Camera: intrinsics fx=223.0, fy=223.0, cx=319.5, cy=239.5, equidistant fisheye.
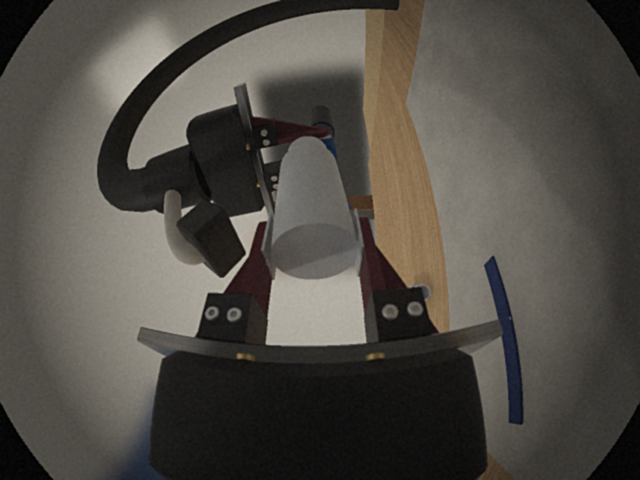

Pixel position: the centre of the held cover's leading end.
(307, 154)
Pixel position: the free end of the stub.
(322, 158)
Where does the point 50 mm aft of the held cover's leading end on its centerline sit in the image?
(310, 193)
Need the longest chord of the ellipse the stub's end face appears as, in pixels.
24 px
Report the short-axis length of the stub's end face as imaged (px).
21 px
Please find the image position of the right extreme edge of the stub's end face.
(334, 158)
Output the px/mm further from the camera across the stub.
1.2
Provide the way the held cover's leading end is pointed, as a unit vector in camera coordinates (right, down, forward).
[-0.08, -0.73, 0.67]
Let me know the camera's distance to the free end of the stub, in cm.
16.9 cm
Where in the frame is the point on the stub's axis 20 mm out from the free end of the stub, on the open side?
(323, 171)
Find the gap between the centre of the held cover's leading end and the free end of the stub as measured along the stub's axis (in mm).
1.6 mm
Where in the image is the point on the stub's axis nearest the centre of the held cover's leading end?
(322, 159)
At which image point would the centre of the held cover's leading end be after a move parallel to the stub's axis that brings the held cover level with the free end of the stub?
(307, 153)
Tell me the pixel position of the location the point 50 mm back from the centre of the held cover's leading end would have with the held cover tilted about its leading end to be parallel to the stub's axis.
(304, 193)
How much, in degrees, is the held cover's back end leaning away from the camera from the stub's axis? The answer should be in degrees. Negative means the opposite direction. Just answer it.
0
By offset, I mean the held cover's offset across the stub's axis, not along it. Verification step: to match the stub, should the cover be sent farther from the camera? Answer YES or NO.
YES
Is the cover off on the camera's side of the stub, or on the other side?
the camera's side
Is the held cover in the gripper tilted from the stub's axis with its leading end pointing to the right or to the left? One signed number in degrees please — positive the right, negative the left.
-4
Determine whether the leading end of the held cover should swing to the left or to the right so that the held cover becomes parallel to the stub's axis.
right
